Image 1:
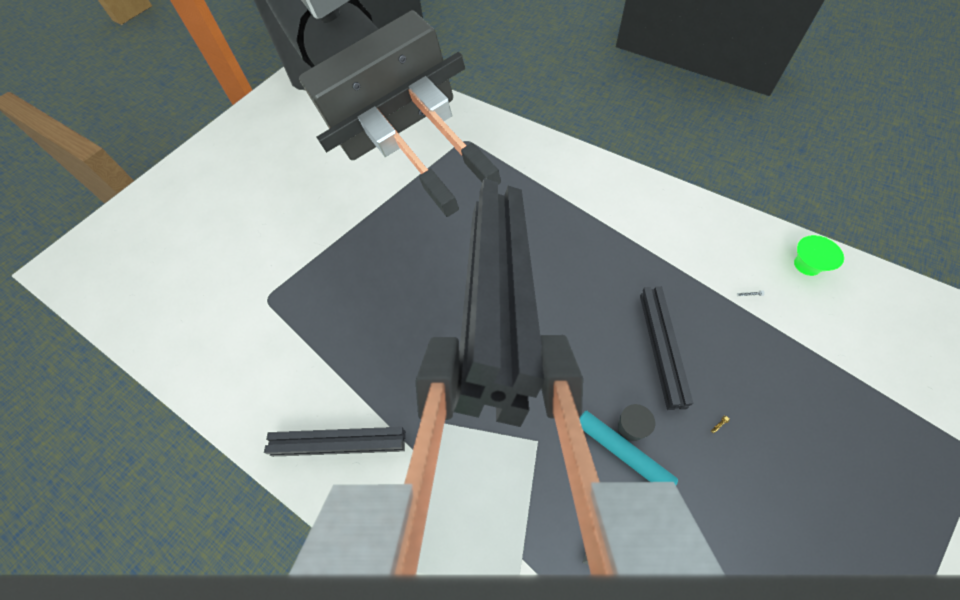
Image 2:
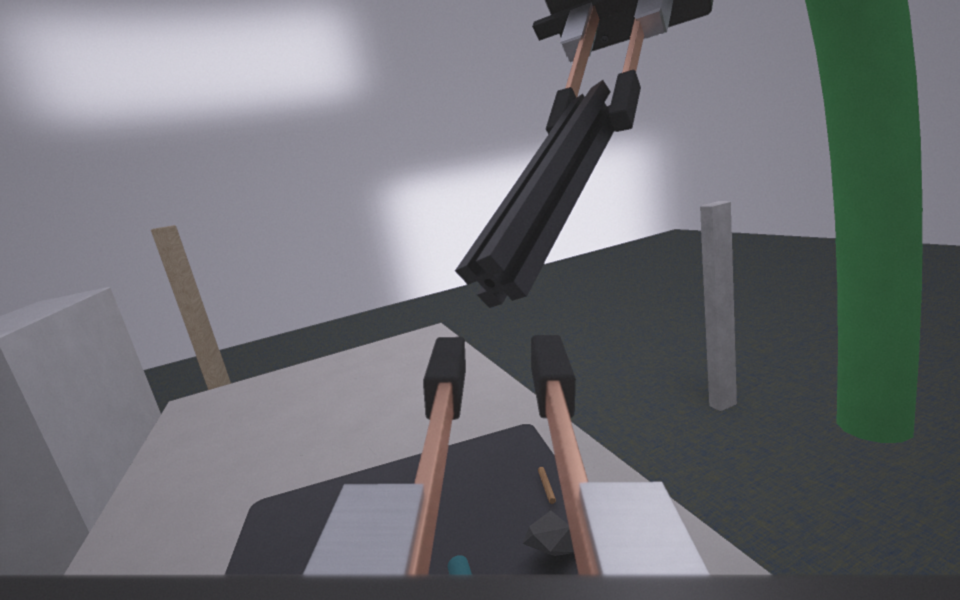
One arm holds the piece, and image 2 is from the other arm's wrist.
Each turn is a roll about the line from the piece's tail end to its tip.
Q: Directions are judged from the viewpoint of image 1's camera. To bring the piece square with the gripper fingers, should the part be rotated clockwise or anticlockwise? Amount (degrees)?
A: anticlockwise, 19.0 deg
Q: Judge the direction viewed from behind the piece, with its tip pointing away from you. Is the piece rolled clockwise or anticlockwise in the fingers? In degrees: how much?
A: clockwise, 19.0 deg
